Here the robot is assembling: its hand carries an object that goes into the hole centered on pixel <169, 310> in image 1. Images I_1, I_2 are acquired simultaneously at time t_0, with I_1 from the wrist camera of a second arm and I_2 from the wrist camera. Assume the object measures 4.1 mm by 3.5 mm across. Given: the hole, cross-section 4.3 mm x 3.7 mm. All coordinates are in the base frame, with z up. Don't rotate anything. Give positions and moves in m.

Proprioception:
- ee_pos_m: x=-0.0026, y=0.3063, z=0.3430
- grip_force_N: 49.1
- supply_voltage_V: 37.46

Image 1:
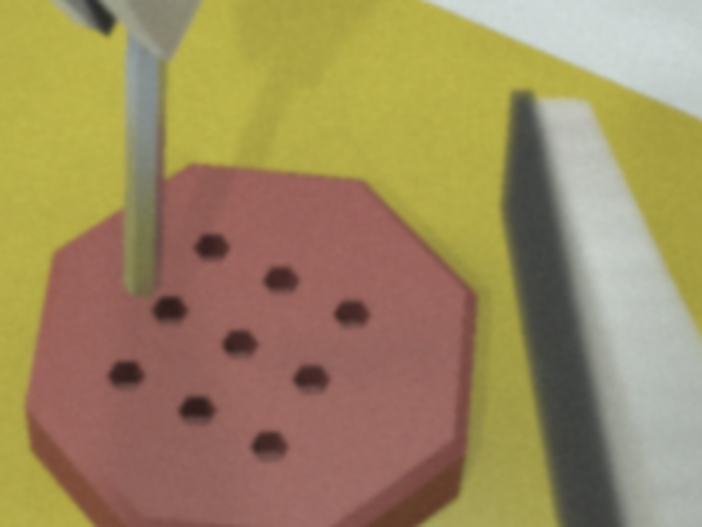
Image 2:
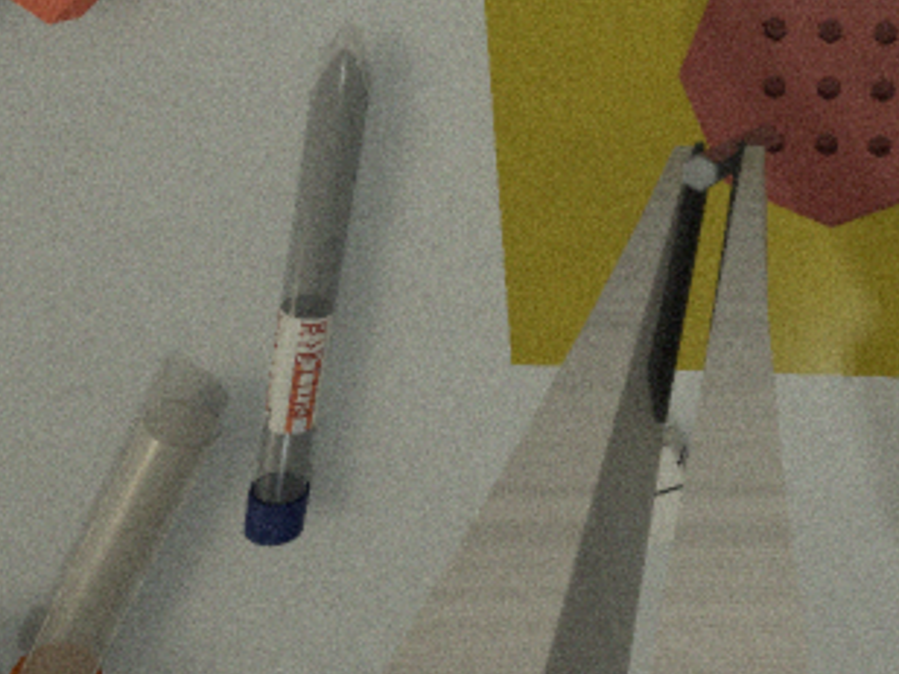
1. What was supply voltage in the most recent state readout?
37.46 V

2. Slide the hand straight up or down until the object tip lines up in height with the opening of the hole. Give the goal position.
x=-0.0026, y=0.3063, z=0.3310
